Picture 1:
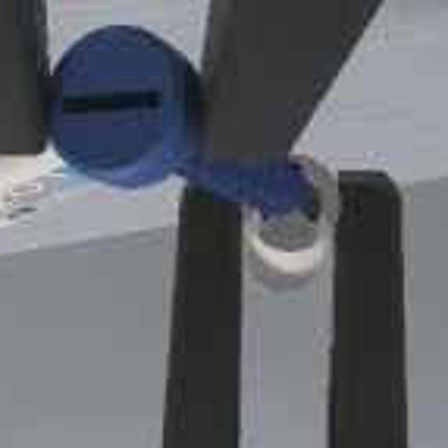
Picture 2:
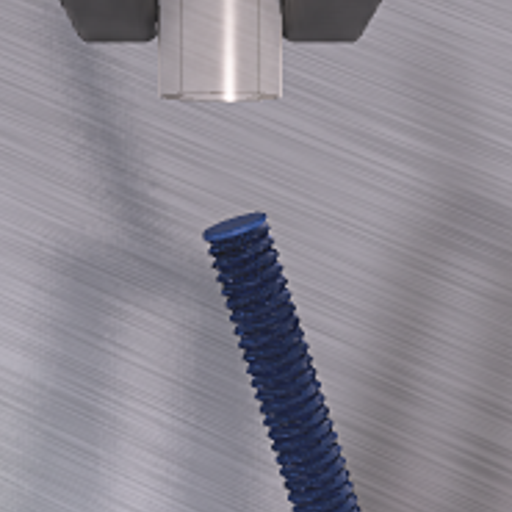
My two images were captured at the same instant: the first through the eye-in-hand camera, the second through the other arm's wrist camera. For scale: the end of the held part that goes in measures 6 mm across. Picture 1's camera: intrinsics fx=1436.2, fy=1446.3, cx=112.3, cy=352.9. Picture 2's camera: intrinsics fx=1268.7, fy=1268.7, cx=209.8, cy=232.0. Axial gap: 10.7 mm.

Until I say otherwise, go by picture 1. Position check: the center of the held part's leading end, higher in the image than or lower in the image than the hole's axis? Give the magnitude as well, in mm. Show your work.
Leading end at (280, 188), hole at (290, 202)
Gap along the axis ≈ 10.7 mm
Pushed straight in, it lands at (279, 205)
Its miss has a component of 2.3 px down in the image
Scale that way ≈ 9.39 px/mm
Offset = 2.3 / 9.39 = 0.2 mm
=> Lower, 0.2 mm

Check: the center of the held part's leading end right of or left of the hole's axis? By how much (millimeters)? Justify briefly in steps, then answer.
Leading end at (280, 188), hole at (290, 202)
Gap along the axis ≈ 10.7 mm
Pushed straight in, it lands at (279, 205)
Its miss has a component of 11.2 px left
Scale that way ≈ 9.46 px/mm
Offset = 11.2 / 9.46 = 1.2 mm
=> Left, 1.2 mm

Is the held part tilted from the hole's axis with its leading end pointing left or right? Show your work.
Leading end at (280, 188)
30 mm back along its center line: (168, 130)
If it were straight, that would be at (284, 125)
The difference has a component of 116.7 px left
At about 12.66 px/mm, that's 116.7 / 12.66 = 9.2 mm
Its rear end leans asin(9.2 / 30) = 18° that way, so its leading end points right
=> Right
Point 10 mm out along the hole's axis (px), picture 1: (292, 187)
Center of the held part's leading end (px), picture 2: (233, 222)
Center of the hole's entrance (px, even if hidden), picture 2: (219, 96)
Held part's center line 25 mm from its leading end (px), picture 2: (319, 487)
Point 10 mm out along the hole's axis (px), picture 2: (219, 213)
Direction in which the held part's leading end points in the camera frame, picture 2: [-0.31, -0.94, -0.17]
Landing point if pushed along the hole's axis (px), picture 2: (233, 96)
